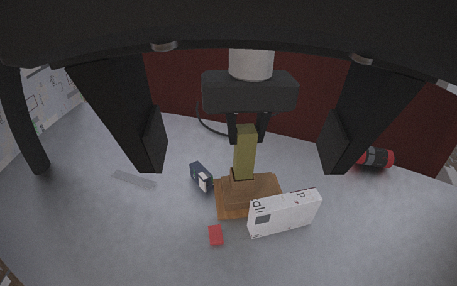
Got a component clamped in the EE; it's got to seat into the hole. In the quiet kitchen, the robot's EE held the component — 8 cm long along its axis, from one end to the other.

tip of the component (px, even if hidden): (242, 173)
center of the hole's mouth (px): (242, 173)
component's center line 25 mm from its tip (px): (243, 161)
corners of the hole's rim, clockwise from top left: (231, 167), (250, 166), (254, 179), (234, 181)
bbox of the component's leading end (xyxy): [233, 167, 251, 180]
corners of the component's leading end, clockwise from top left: (233, 168), (248, 167), (251, 178), (235, 180)
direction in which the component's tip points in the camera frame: [-0.03, 0.71, 0.71]
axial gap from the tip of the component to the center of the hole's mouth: 0.2 mm
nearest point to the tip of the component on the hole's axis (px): (242, 173)
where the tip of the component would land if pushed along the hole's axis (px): (242, 173)
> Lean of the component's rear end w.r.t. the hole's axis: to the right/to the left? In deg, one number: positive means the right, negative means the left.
0.1
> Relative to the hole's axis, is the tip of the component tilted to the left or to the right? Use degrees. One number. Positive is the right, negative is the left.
-0.1
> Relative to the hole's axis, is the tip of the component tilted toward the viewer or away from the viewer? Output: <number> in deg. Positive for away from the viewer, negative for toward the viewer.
0.0
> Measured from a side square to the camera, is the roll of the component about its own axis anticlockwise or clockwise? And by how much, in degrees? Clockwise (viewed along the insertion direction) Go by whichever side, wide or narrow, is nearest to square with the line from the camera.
13.7 deg anticlockwise
